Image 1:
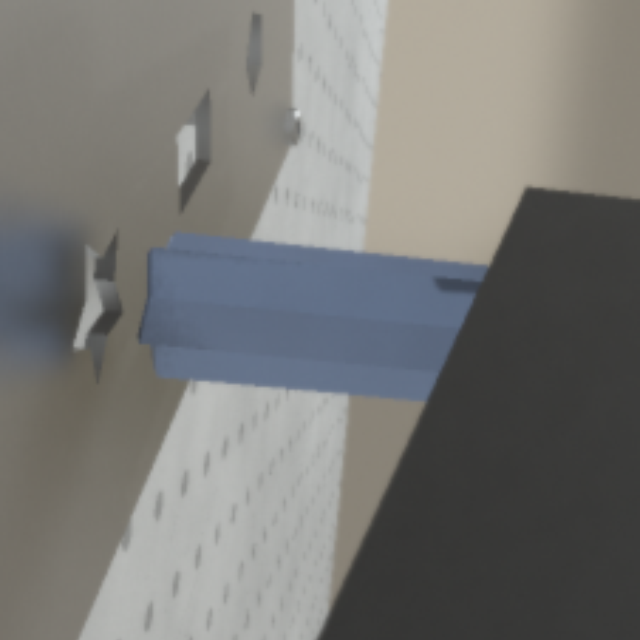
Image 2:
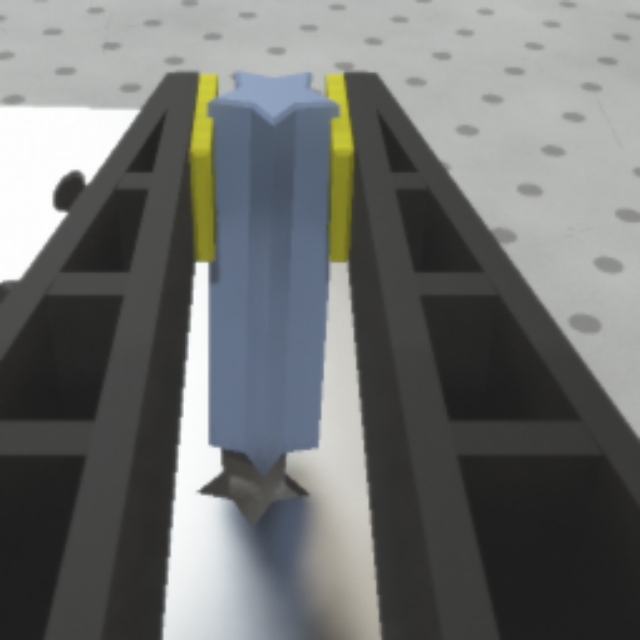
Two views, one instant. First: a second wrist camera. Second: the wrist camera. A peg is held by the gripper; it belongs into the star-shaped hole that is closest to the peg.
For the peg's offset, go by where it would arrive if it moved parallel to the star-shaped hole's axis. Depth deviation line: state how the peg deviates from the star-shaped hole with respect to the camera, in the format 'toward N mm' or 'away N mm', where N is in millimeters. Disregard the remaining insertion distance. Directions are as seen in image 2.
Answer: away 3.3 mm

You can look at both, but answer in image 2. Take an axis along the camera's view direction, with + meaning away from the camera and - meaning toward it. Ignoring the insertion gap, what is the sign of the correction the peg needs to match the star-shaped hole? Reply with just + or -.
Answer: -

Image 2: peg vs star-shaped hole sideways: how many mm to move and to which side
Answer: 1.1 mm, left
